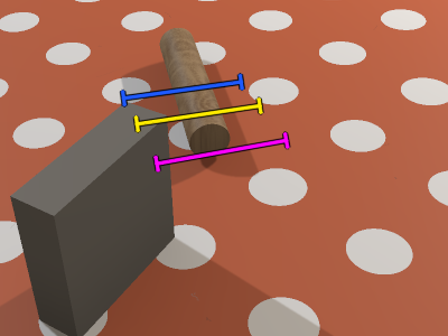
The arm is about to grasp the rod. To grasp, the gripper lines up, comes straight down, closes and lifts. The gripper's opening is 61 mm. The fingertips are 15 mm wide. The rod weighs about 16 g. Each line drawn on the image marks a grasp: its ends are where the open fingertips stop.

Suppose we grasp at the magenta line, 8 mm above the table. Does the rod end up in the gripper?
No
